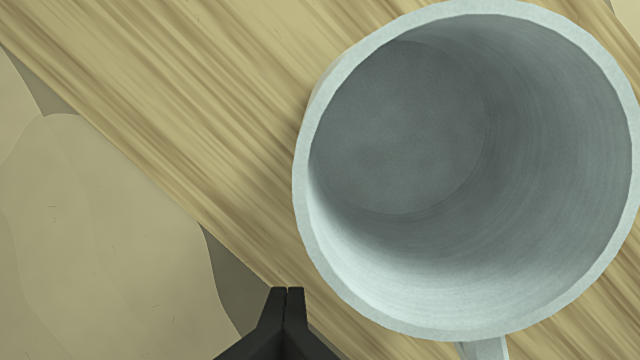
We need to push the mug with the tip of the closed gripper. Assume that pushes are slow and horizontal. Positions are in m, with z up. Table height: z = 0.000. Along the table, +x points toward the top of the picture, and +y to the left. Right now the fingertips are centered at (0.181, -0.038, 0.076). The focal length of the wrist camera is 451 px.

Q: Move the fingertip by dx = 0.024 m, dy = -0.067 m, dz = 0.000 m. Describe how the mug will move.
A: It slides, and turns counterclockwise by about 40° (seen from above).

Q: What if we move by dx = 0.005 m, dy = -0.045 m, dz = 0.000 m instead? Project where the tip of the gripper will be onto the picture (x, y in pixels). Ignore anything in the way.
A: (423, 291)

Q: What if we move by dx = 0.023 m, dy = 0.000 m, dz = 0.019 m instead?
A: (281, 267)
